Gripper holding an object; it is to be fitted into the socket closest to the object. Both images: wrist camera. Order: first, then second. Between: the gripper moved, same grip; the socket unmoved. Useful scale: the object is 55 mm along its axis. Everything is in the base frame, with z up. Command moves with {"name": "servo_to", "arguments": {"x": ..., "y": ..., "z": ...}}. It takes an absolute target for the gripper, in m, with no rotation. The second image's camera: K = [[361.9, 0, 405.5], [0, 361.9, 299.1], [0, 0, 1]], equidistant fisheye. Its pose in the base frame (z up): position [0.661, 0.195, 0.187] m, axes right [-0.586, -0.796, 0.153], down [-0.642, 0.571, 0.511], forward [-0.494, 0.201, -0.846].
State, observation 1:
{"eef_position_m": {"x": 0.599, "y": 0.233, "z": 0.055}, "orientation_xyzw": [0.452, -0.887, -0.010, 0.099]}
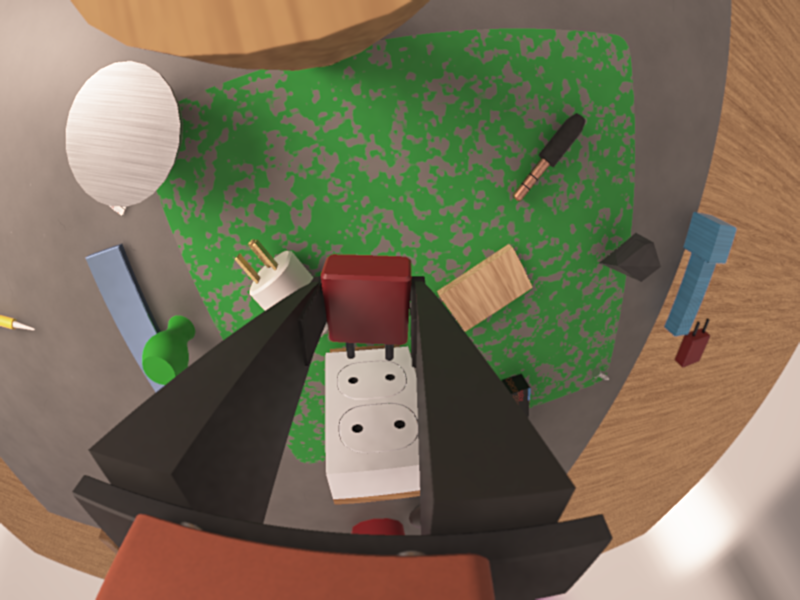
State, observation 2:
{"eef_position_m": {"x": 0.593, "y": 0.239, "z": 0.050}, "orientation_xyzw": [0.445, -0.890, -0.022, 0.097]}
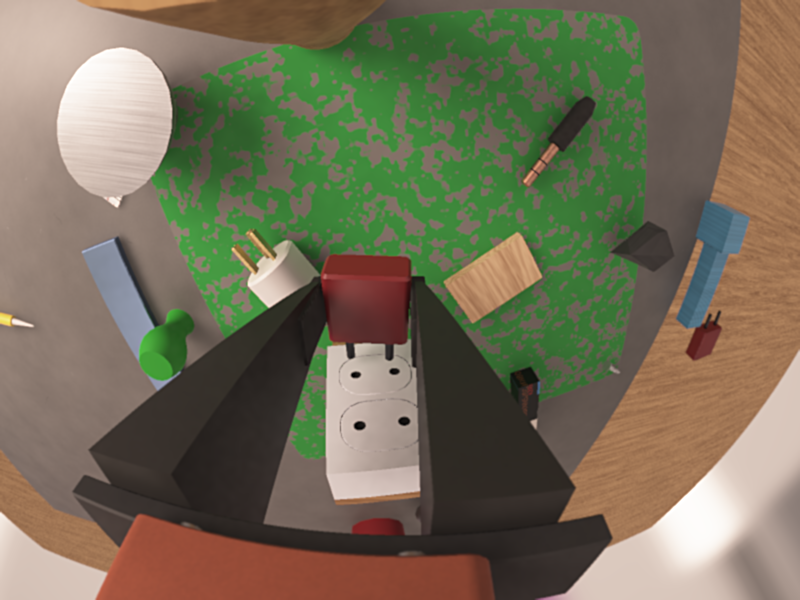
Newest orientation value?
[0.445, -0.890, -0.022, 0.097]
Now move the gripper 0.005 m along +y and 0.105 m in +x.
{"name": "servo_to", "arguments": {"x": 0.698, "y": 0.244, "z": 0.050}}
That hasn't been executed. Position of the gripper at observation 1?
{"x": 0.599, "y": 0.233, "z": 0.055}
